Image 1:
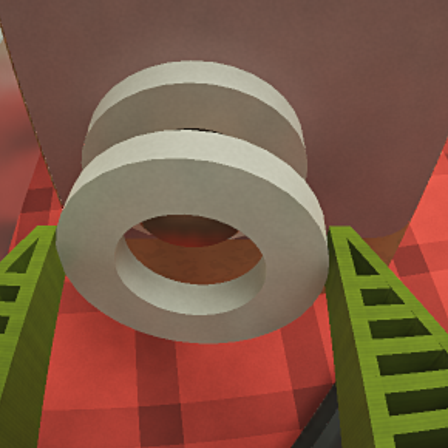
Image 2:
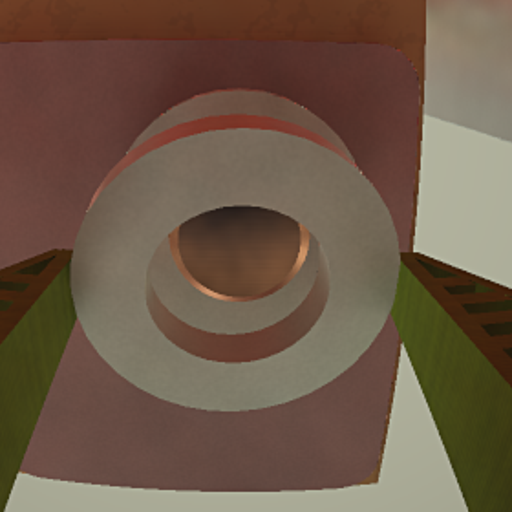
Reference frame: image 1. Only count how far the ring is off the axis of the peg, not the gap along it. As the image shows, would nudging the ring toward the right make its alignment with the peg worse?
Yes
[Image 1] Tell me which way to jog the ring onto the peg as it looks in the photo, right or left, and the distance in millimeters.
Left, 0.7 millimeters
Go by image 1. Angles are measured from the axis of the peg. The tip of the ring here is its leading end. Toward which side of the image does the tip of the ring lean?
Right
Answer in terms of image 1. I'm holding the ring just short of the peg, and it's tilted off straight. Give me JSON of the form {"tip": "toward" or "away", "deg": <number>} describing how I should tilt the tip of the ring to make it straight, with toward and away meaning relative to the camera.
{"tip": "toward", "deg": 8}
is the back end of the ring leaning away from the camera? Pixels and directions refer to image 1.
no
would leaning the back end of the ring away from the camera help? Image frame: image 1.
yes
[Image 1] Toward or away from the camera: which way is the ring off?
Toward the camera
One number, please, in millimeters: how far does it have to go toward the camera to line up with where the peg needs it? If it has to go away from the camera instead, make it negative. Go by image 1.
-1.8 mm
